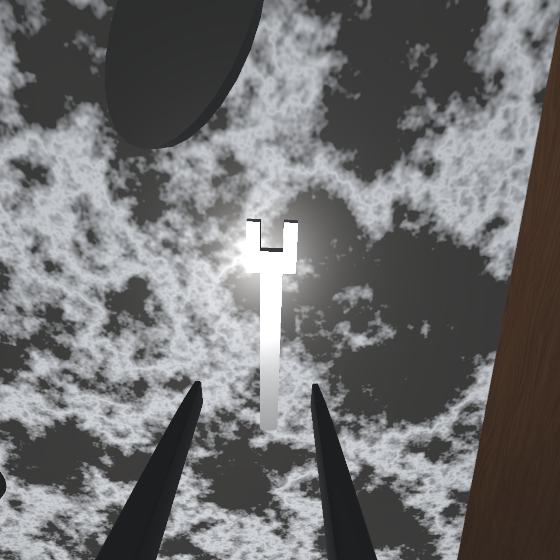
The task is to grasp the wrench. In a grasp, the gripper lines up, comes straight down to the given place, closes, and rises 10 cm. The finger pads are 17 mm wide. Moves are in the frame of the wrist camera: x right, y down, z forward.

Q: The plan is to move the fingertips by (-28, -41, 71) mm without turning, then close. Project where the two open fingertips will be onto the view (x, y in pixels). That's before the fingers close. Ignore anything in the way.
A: (188, 305) and (265, 307)

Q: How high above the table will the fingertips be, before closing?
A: 6 mm

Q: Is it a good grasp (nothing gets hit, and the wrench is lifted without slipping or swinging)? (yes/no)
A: no
